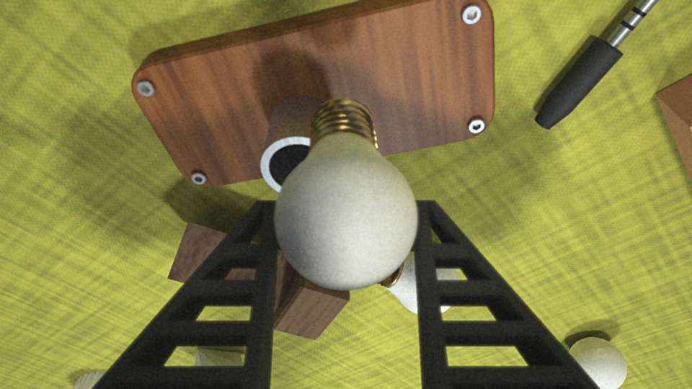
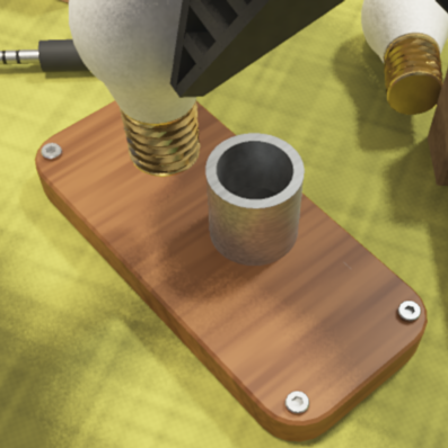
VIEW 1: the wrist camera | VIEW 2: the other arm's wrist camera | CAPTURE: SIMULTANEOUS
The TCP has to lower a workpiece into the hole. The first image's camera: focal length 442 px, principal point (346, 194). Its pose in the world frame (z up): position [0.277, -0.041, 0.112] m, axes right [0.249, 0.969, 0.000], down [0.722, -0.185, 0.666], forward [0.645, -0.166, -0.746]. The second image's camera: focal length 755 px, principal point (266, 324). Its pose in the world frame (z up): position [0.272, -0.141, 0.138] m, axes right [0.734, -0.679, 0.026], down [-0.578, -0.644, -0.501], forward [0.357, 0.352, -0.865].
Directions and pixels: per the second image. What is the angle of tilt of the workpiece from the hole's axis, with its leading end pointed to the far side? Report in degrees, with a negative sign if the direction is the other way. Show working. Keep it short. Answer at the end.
If it were straight, the workpiece would be seen about 43° from end-on
It's seen about 45° from end-on
Its rear end leans 45 - 43 = 2° to the far side, so its leading end points to the near side
Answer: -2
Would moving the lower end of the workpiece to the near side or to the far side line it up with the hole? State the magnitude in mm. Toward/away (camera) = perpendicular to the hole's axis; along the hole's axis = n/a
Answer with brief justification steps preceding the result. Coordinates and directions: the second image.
The second image: leading end at (164, 151), hole at (254, 169)
The first image: leading end at (342, 124), hole at (299, 169)
Let g be the gap along the axis, d the offset away from the second image's camera, and s the offset to the right in the second image
s ≈ -17.2 mm
In the second image it looks 2.9 mm out along the axis: 0.67 g + 0.74 d + 0.06 s = 2.9
In the first image it looks 8.0 mm across the axis (right is positive): 0.97 d - 0.25 s = 8.0
Solving: g = 1.7 mm, d = 3.8 mm
Answer: 3.8 mm to the near side
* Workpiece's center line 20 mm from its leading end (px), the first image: (344, 182)
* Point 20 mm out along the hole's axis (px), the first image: (292, 228)
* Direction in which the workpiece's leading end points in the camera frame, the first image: [-0.03, -0.67, 0.74]
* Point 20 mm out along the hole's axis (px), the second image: (256, 90)
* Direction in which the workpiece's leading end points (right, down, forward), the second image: [-0.02, 0.52, 0.85]
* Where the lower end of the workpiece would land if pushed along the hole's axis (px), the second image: (165, 158)
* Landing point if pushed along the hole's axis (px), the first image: (342, 119)
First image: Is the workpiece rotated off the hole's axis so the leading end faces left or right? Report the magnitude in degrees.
2° left
